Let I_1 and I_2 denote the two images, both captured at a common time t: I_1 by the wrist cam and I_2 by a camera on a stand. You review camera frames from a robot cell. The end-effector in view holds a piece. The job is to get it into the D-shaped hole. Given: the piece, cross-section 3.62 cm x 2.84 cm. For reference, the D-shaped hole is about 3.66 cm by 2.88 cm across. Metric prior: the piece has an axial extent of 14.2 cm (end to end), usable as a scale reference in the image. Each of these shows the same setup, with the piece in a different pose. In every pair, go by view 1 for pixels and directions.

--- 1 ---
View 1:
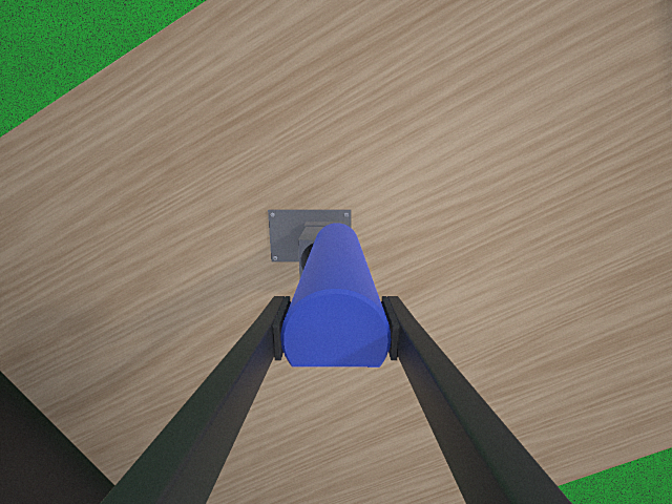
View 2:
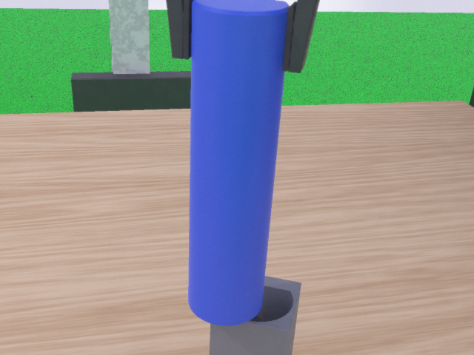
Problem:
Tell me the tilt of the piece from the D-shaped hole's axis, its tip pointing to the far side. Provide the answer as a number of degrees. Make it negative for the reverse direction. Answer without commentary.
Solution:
+1.1
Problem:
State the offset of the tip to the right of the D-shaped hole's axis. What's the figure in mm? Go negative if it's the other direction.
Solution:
+11.6
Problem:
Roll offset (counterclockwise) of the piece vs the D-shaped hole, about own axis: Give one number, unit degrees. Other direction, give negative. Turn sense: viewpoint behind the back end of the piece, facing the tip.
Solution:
0.0
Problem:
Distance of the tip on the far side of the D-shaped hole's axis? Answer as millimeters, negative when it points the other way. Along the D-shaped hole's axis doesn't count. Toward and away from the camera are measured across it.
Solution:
-18.8
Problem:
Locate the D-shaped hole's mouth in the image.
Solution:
(321, 261)
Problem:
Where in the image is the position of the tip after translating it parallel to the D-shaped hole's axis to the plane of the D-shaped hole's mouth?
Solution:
(336, 242)

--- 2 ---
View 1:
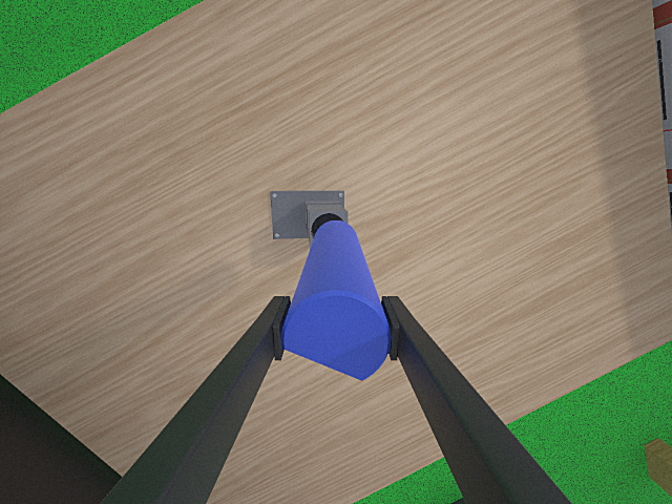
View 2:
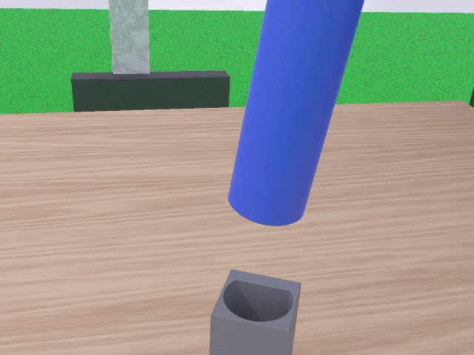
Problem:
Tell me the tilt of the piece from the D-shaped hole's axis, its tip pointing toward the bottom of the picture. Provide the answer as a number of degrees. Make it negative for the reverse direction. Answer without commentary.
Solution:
+0.9
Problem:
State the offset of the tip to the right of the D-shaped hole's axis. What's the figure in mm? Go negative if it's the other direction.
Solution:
-0.1
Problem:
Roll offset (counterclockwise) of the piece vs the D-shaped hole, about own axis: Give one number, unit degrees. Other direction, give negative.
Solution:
-25.6
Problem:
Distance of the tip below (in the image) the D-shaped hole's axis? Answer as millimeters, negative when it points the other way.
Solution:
-3.0
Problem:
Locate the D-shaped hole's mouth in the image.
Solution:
(328, 230)
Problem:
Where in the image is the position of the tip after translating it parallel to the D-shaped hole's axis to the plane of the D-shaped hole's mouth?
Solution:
(328, 228)

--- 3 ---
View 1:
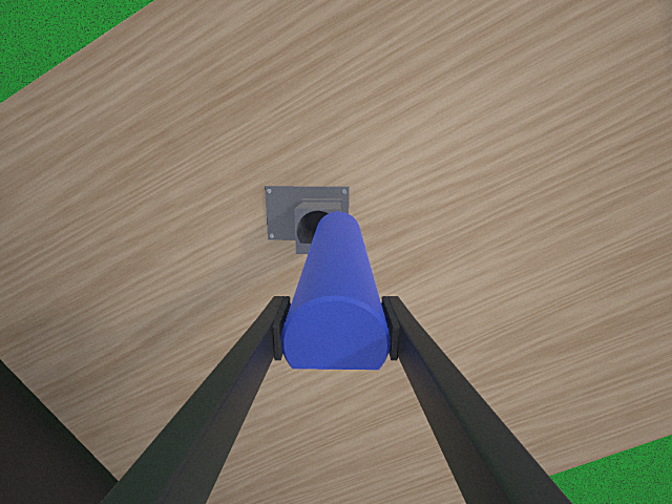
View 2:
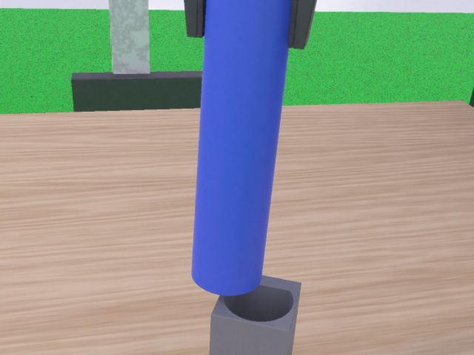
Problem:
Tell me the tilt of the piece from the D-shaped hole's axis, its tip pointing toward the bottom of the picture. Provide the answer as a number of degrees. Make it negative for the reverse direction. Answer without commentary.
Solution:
-3.5
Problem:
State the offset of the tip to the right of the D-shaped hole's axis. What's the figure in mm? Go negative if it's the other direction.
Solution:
+17.3
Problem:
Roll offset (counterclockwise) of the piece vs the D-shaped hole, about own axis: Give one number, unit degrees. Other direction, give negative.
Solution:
+0.5
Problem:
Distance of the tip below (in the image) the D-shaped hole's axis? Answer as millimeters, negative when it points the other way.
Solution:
-1.1
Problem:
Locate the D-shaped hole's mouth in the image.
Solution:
(318, 232)
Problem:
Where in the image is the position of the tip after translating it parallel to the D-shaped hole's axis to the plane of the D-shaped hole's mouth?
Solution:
(338, 230)

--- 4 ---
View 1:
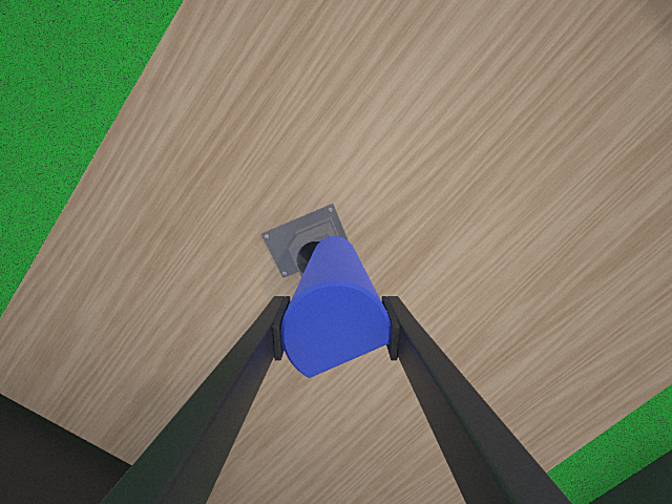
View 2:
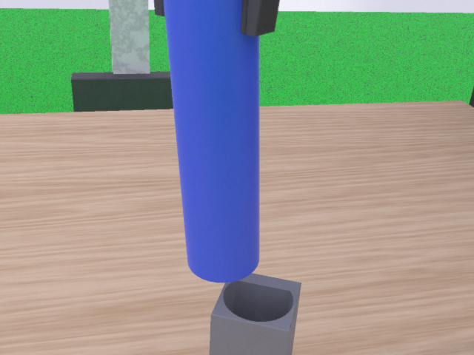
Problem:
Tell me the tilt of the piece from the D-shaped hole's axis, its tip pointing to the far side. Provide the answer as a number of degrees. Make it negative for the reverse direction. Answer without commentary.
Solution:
+6.4
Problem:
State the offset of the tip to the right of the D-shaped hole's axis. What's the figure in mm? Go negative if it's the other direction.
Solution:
+15.4
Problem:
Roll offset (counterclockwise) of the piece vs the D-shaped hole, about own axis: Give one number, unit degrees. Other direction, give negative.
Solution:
+2.4
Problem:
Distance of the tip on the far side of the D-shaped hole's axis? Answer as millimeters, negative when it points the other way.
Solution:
-11.3
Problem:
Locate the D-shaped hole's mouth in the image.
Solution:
(316, 260)
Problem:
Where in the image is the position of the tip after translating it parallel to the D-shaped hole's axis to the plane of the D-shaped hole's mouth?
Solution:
(334, 250)
